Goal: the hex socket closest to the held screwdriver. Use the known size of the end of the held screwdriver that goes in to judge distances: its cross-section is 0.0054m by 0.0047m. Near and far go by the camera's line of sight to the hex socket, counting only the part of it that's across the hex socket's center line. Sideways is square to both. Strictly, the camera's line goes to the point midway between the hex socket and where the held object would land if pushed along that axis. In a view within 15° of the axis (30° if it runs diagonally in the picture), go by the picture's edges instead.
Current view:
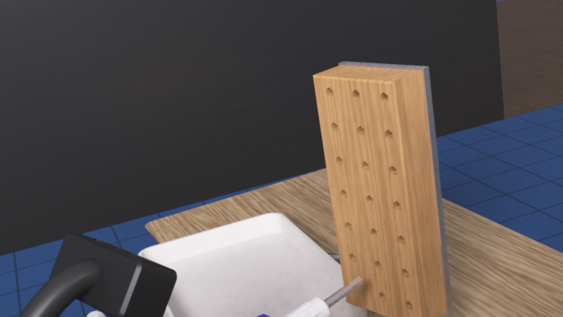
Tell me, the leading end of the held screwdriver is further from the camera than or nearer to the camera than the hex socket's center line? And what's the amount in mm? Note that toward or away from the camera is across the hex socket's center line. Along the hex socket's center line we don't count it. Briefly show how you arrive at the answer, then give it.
Tip at (360, 280), hex socket at (378, 265)
Gap along the axis ≈ 14.2 mm
Pushed straight in, it lands at (375, 270)
Its miss has a component of 4.7 px further from the camera
Scale that way ≈ 1.07 px/mm
Offset = 4.7 / 1.07 = 4.4 mm
Answer: further, 4.4 mm
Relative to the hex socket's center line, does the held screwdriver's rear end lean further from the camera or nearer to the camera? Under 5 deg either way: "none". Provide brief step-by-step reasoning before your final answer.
If it were straight, the held screwdriver would be seen about 51° from end-on
It's seen about 53° from end-on
Its rear end leans 53 - 51 = 2° further from the camera, so its tip points nearer to the camera
Answer: none
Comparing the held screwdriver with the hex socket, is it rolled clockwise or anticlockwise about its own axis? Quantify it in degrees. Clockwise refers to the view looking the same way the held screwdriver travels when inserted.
Unclear from this view: somewhere between 19 deg clockwise and 21 deg anticlockwise. A closer look or another angle would help.
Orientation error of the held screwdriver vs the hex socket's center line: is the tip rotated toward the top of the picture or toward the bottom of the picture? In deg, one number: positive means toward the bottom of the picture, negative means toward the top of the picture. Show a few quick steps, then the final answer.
Tip at (360, 280)
30 mm back along its center line: (326, 304)
If it were straight, that would be at (325, 301)
The difference has a component of 2.6 px toward the bottom of the picture
At about 1.77 px/mm, that's 2.6 / 1.77 = 1.5 mm
Its rear end leans asin(1.5 / 30) = 3° that way, so its tip points toward the top of the picture
Answer: -3
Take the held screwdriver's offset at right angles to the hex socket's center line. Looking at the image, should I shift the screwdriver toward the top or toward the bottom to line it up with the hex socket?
Shift it toward the top of the image.
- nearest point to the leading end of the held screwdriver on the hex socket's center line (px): (362, 275)
